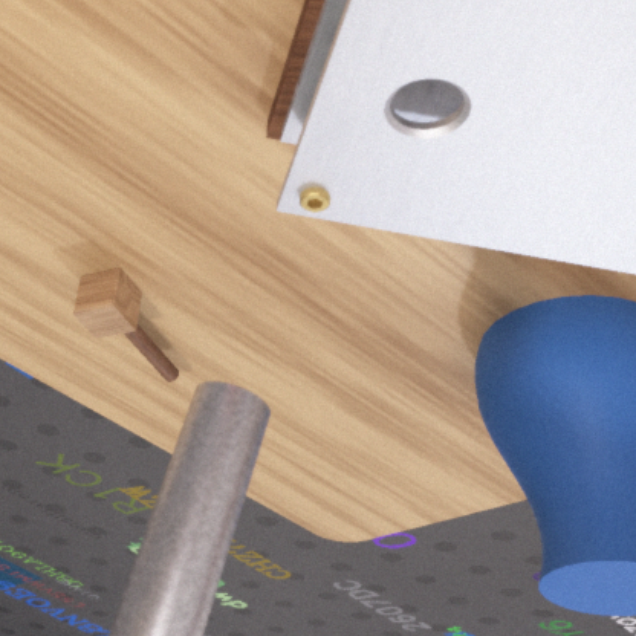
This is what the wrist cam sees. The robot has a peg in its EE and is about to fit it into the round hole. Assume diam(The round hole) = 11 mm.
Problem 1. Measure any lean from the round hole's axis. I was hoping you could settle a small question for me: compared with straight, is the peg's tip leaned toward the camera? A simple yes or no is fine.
Yes

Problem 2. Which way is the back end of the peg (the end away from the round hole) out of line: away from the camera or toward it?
Away from the camera

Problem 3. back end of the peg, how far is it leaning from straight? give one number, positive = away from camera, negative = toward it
+3.2°

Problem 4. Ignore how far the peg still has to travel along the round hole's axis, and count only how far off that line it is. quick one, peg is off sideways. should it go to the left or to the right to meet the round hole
to the right

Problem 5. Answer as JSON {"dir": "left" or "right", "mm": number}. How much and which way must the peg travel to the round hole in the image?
{"dir": "right", "mm": 25}

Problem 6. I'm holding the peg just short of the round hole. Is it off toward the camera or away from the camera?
It's off toward the camera.

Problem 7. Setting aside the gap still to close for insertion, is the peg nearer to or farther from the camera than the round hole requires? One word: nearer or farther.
nearer

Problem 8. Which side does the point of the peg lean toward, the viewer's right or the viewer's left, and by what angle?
The viewer's right, 12.7°

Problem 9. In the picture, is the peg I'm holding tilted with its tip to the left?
No
